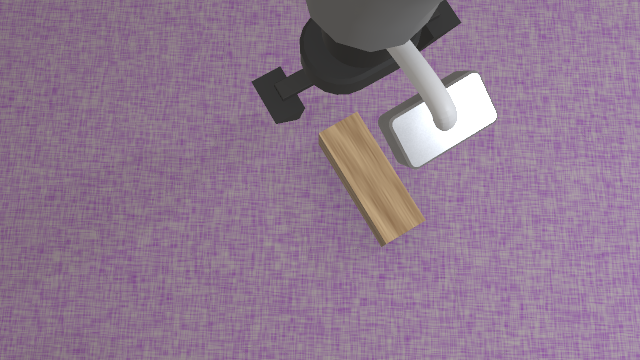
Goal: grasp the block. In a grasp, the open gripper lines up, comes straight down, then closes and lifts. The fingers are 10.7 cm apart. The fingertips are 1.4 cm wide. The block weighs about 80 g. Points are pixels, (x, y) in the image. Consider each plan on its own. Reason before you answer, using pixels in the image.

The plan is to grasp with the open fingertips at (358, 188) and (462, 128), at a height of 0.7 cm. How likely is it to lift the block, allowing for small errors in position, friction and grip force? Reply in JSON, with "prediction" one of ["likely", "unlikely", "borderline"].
Way in: a finger hits the block at (356, 176).
Answer: {"prediction": "unlikely"}

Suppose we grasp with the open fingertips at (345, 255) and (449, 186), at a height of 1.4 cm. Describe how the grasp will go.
Way in: clear.
The fingers overlap it by 1.9 cm from their tips.
Width at the pads: 3.7 cm
Once gripped, the pads press on it head-on.
Weight: about 80 g
Center of mass: (369, 180), 4.2 cm horizontally from the middle of where it's gripped
The pads can hold that.
Answer: It's held firmly, and lifts cleanly.
